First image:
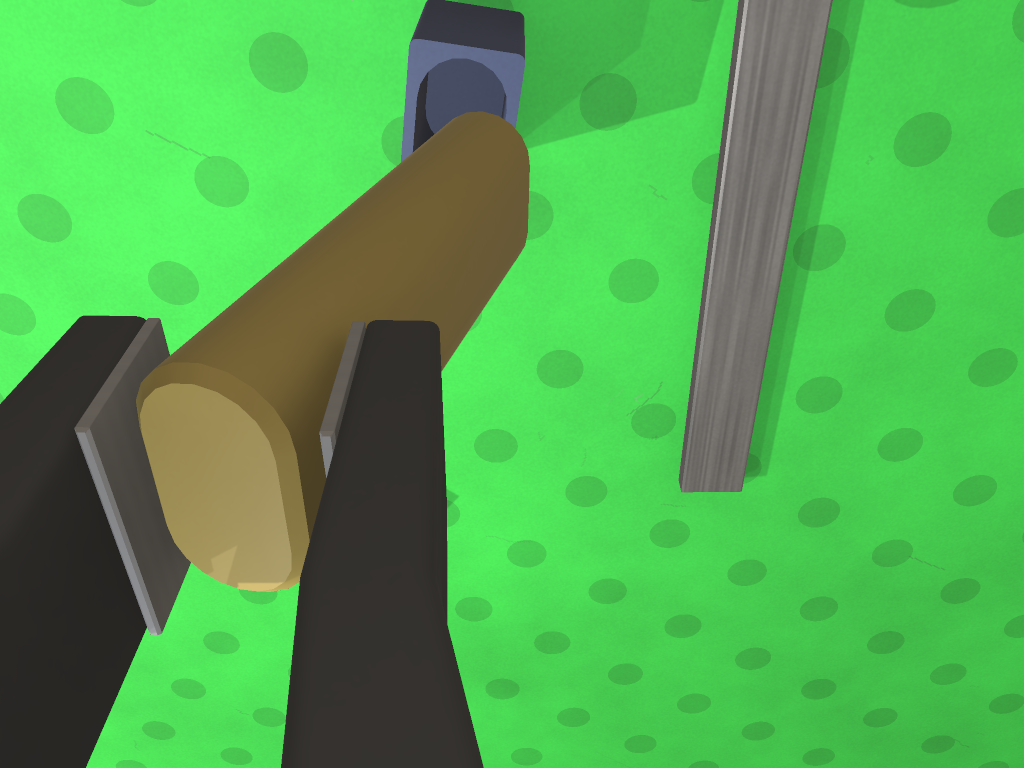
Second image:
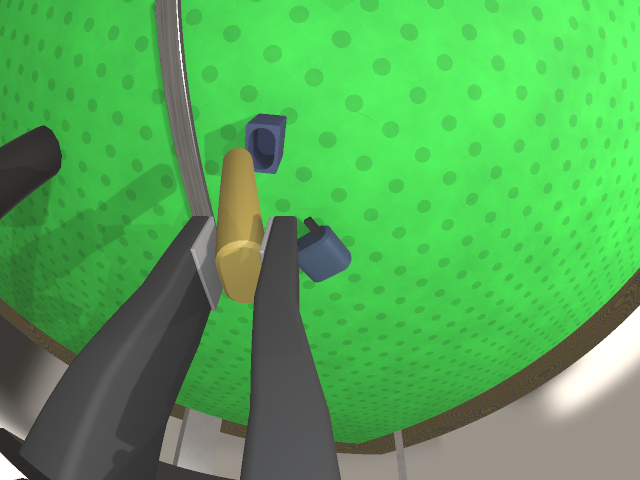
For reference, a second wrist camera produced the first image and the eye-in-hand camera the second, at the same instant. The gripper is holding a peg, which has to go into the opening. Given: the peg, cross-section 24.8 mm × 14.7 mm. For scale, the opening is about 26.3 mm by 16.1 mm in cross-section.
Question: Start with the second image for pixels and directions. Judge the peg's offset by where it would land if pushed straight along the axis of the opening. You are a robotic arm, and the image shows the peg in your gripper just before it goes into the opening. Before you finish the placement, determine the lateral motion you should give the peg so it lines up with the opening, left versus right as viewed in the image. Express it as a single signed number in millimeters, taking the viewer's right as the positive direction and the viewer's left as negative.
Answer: +5.7 mm
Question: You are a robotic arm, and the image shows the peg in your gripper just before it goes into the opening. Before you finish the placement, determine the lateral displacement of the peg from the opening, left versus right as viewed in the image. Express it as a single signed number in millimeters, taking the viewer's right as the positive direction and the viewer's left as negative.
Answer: -5.7 mm
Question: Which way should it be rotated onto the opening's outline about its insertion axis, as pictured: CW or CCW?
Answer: CW
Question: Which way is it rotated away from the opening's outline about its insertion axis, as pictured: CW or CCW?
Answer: CCW
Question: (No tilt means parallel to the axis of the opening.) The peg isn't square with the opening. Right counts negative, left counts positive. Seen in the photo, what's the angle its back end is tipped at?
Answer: -16°
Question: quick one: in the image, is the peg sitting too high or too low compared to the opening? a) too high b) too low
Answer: b
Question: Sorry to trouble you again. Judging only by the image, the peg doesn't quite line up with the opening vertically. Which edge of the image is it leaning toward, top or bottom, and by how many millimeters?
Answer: Bottom, 1.3 mm
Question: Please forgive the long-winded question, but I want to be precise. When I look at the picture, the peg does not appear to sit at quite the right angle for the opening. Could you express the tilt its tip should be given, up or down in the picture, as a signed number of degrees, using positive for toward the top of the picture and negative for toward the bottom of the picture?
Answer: -3°
